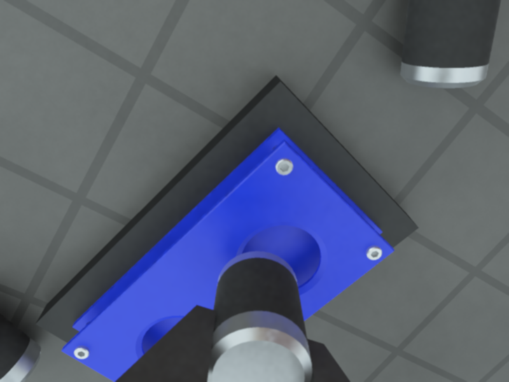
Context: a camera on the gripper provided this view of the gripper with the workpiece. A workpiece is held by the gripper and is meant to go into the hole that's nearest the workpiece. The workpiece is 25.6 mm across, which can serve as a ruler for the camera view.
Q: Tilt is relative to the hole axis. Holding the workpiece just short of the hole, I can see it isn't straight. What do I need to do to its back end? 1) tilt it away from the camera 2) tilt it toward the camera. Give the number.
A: 1
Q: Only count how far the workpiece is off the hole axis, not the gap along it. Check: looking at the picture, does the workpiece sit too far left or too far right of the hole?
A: Too far left
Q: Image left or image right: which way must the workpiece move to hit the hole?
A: Image right
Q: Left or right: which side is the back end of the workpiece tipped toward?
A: Left
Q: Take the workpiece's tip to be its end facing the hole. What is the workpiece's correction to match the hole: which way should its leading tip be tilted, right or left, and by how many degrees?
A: Left, 3 degrees
